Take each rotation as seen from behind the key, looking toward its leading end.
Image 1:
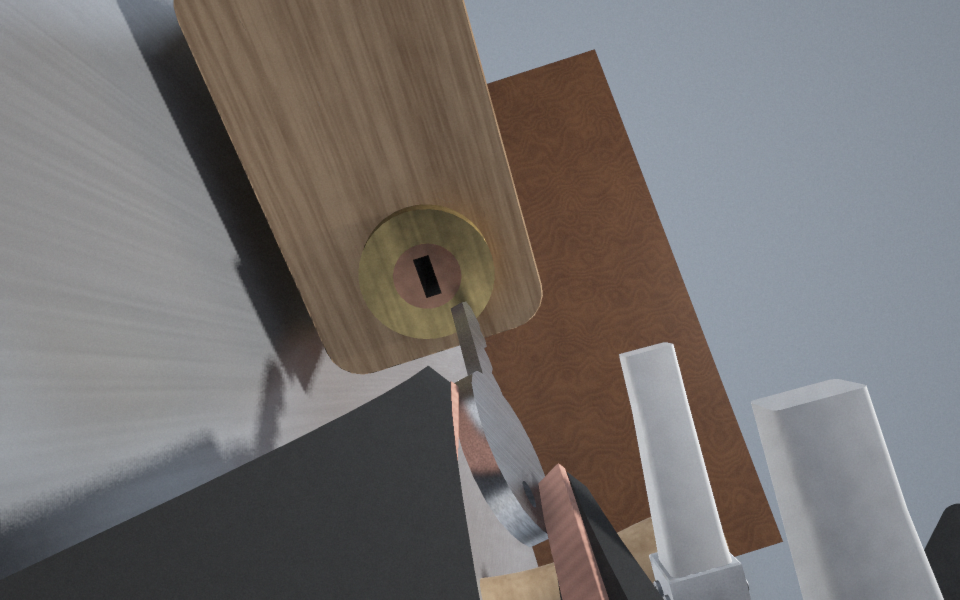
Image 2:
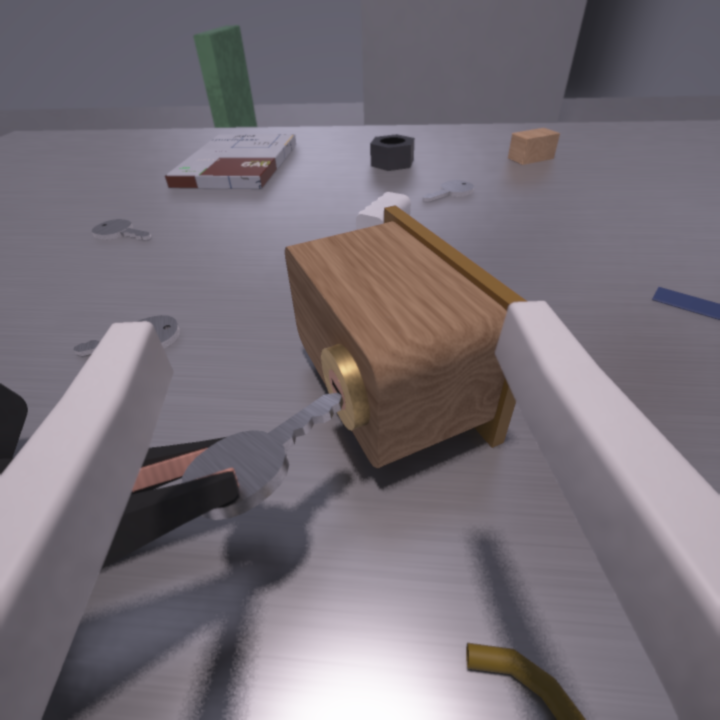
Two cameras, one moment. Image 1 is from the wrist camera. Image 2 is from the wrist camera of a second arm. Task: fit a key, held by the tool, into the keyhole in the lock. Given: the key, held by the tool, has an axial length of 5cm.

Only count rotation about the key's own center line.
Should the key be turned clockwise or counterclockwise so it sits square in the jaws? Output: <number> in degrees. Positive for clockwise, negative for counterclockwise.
-21
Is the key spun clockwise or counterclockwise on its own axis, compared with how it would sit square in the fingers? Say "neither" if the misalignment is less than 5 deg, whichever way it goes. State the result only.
clockwise
